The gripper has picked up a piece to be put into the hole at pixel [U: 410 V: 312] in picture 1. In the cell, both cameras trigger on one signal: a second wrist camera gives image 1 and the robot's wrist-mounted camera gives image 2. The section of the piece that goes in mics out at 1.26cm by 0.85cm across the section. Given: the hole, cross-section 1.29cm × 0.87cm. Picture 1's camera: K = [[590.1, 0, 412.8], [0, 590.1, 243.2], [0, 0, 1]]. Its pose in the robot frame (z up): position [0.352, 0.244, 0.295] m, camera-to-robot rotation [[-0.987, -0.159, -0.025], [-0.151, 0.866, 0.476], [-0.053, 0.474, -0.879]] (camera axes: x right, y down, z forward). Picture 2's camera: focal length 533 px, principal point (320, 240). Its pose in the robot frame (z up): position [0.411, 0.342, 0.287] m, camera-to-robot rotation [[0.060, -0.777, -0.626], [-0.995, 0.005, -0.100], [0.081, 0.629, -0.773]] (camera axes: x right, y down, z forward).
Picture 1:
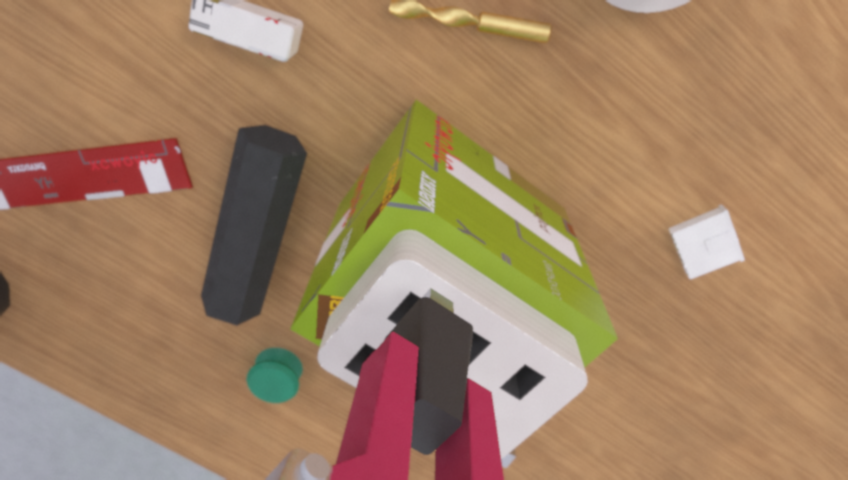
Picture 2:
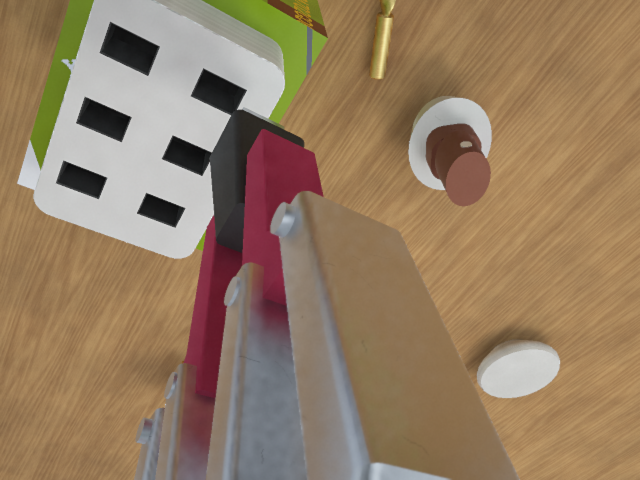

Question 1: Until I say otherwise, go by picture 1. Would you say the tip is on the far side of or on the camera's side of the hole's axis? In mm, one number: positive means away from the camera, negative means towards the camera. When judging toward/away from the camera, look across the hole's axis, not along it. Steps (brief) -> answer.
Picture 1: tip at (429, 307), hole at (410, 312)
Picture 2: tip at (257, 128), hole at (218, 93)
Let g be the gap along the axis, d the offset away from picture 1's camera, and s the offset to the right in picture 1
s ≈ 5.8 mm
In picture 1 it looks -1.9 mm out along the axis: 0.58 g + 0.82 d - 0.02 s = -1.9
In picture 2 it looks 12.1 mm across the axis (right is positive): -0.96 d + 0.29 s = 12.1
Solving: g = 12.3 mm, d = -10.9 mm
Final answer: -10.9
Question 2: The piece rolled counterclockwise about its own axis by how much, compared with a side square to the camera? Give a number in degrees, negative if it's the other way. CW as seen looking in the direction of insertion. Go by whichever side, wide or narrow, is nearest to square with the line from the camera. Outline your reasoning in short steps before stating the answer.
Across its tip, its midline runs from (418, 301) to (440, 314)
Square to the camera, that would run from (415, 307) to (442, 308)
So it's rolled about 34° clockwise
Final answer: -34
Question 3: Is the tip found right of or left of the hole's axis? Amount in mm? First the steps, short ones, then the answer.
Tip at (429, 307), hole at (410, 312)
Gap along the axis ≈ 12.2 mm
Pushed straight in, it lands at (430, 286)
Its miss has a component of 18.1 px right
Scale that way ≈ 3.1 px/mm
Offset = 18.1 / 3.1 = 5.8 mm
Final answer: 5.8 mm right
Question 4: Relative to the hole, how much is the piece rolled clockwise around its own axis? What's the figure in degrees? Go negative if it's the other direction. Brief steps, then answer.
Across its tip, its midline runs from (418, 301) to (440, 314)
Matched to the hole, that would run from (418, 301) to (440, 314)
So it's rolled about 0°
Final answer: 0
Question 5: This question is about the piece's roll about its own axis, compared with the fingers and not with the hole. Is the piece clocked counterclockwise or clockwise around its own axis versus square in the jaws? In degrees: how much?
0°
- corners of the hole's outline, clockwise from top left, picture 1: (411, 292), (432, 306), (409, 331), (388, 318)
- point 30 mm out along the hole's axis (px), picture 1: (404, 373)
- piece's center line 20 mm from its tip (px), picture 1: (427, 350)
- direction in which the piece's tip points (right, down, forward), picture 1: [0.05, -0.47, 0.88]
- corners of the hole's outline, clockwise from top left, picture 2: (204, 70), (245, 90), (232, 114), (192, 95)
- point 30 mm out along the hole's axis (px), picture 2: (210, 143)
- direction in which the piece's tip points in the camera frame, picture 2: [-0.08, -0.63, 0.77]
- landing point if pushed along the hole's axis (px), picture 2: (257, 109)
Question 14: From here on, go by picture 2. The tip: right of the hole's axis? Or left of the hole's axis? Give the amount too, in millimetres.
11.8 mm right
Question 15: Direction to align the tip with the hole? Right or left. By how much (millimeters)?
11.8 mm left
